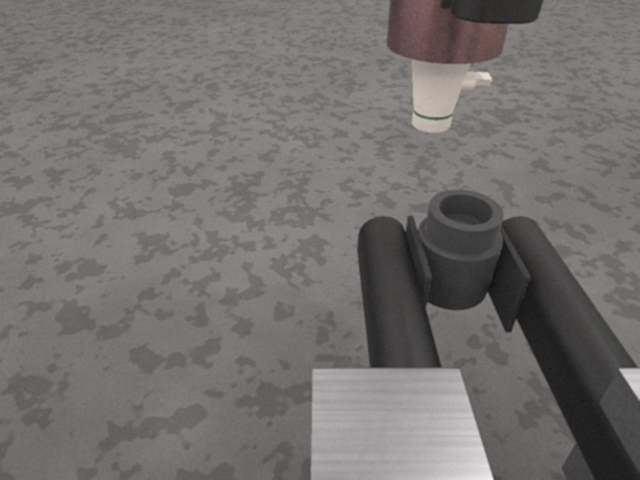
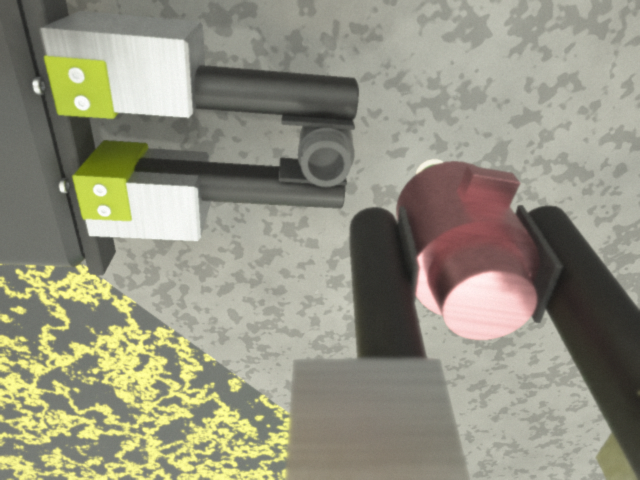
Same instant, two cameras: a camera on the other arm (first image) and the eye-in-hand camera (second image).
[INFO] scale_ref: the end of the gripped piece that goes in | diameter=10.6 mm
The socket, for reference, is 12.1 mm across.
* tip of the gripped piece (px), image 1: x=430, y=124
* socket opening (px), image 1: x=465, y=209
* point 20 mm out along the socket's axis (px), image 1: x=485, y=127
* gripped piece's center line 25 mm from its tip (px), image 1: x=445, y=29
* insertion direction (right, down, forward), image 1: [0.00, 0.78, 0.63]
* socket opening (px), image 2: x=326, y=164
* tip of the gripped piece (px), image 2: x=432, y=173
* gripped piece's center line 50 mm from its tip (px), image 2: x=473, y=270
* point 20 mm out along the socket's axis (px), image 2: x=326, y=193
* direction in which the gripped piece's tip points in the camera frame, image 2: [0.01, -0.57, 0.82]
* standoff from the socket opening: 4.9 mm
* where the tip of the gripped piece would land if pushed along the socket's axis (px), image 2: x=429, y=167
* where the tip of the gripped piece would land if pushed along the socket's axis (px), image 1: x=428, y=140

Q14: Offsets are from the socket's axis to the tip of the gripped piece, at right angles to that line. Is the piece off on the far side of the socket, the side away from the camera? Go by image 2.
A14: Yes

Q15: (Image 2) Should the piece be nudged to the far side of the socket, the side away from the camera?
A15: No

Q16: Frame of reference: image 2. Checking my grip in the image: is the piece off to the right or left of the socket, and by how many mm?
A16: Right, 32.6 mm

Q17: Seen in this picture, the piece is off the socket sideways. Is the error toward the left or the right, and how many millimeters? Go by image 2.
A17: Toward the right, 32.6 mm

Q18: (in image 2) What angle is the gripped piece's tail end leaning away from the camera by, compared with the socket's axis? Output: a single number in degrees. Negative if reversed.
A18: 0

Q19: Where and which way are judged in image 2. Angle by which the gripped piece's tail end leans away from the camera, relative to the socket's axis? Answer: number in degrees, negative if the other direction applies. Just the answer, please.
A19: 0

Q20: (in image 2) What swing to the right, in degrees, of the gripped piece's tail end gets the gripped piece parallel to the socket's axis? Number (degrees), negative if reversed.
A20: 0
